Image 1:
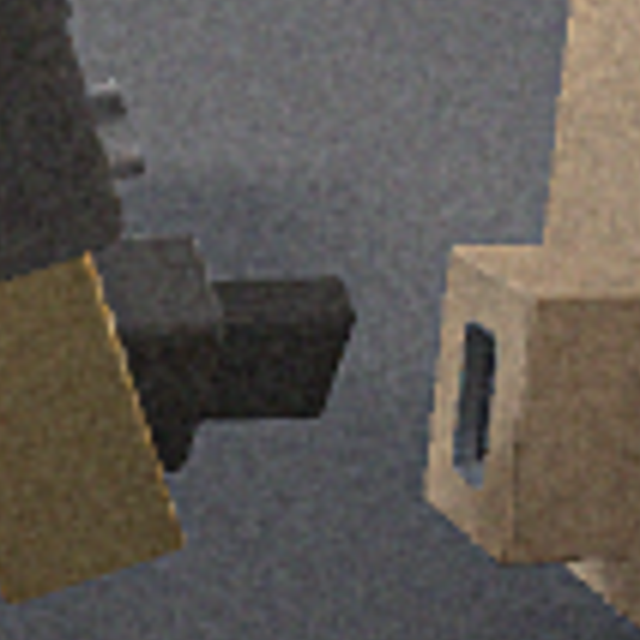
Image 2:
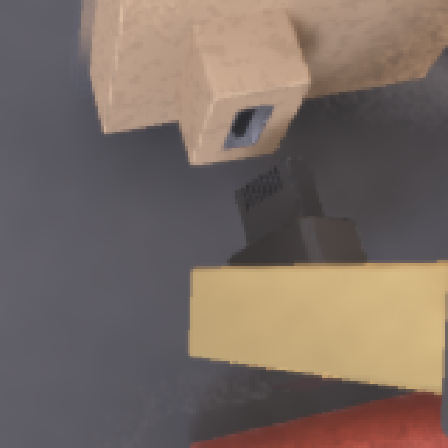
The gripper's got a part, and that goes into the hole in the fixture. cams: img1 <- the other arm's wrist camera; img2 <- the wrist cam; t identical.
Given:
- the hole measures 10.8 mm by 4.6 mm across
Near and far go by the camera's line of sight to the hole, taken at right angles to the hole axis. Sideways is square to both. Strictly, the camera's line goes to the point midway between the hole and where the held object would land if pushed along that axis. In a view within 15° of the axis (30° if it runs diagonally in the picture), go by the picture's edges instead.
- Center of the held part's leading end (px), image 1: (331, 347)
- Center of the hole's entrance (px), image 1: (475, 404)
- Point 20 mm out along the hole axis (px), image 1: (202, 417)
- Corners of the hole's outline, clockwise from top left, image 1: (468, 320), (497, 340), (481, 488), (453, 464)
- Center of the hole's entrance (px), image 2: (247, 127)
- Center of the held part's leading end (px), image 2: (269, 176)
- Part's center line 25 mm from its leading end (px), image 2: (316, 342)
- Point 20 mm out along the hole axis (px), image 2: (282, 245)
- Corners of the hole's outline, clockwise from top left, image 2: (239, 110), (272, 104), (254, 143), (223, 149)
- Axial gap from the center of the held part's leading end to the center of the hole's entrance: 10.9 mm
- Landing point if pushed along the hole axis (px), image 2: (249, 112)
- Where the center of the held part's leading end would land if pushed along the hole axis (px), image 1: (477, 341)
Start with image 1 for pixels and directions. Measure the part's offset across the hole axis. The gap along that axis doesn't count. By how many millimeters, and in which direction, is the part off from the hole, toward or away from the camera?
0.9 mm toward the camera
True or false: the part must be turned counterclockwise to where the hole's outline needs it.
True
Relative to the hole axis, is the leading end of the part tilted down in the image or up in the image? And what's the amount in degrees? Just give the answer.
Up, 0.1°
